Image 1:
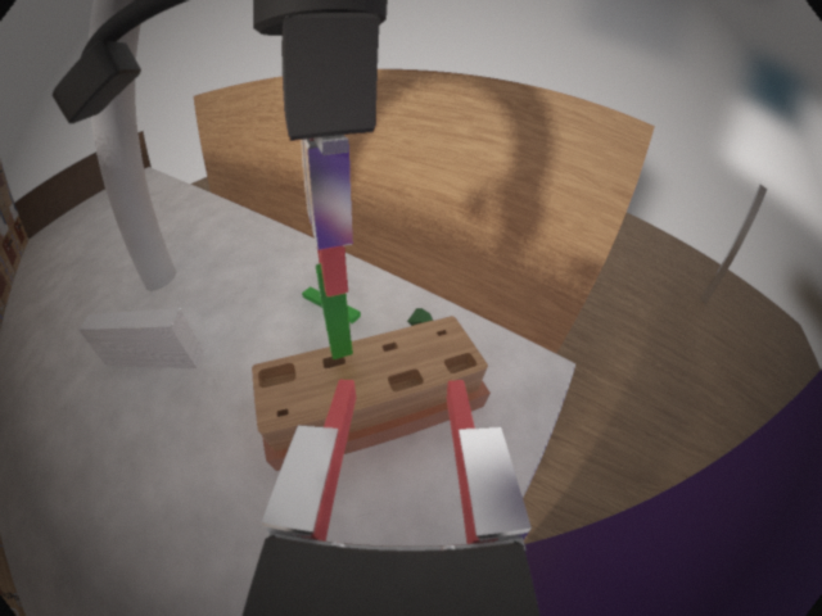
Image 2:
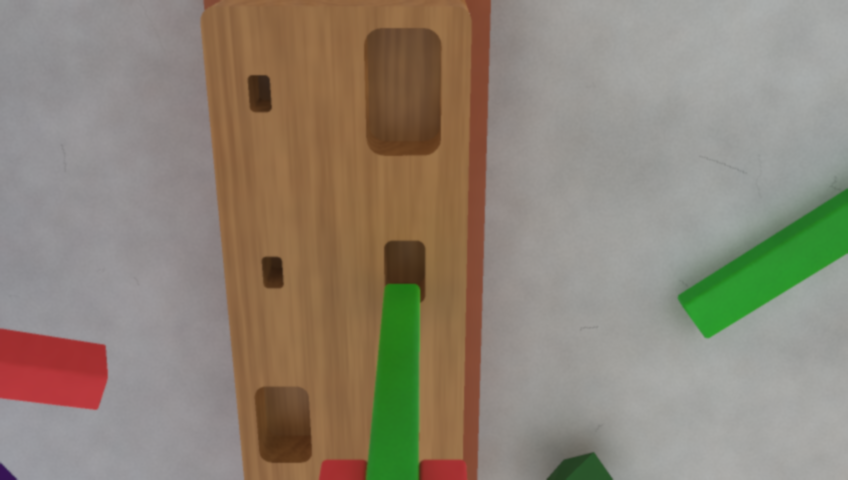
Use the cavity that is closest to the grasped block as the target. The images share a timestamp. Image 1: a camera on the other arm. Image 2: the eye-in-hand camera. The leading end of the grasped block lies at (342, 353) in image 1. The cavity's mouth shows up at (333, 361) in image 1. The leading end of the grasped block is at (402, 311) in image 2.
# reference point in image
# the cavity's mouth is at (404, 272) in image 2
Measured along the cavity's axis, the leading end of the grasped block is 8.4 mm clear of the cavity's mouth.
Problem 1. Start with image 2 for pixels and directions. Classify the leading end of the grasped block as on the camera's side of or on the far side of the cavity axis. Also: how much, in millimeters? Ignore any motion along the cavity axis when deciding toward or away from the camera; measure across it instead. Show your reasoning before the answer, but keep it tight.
Image 2: leading end at (402, 311), cavity at (404, 272)
Image 1: leading end at (342, 353), cavity at (333, 361)
Let g be the gap along the axis, d the offset away from image 2's camera, and s the offset to the right in image 2
s ≈ -0.2 mm
In image 2 it looks 10.8 mm out along the axis: 0.41 g + 0.91 d = 10.8
In image 1 it looks 5.0 mm out along the axis: 0.62 g + 0.01 d + 0.79 s = 5.0
Solving: g = 8.2 mm, d = 8.2 mm
=> 8.2 mm to the far side
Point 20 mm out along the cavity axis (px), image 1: (330, 346)
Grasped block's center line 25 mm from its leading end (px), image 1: (338, 333)
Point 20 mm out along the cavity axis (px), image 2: (403, 303)
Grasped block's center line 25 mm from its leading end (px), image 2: (400, 356)
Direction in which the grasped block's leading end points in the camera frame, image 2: [0.00, -0.38, 0.92]
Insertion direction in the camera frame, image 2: [0.00, -0.38, 0.92]
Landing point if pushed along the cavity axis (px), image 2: (402, 298)
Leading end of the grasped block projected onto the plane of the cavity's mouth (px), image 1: (343, 359)
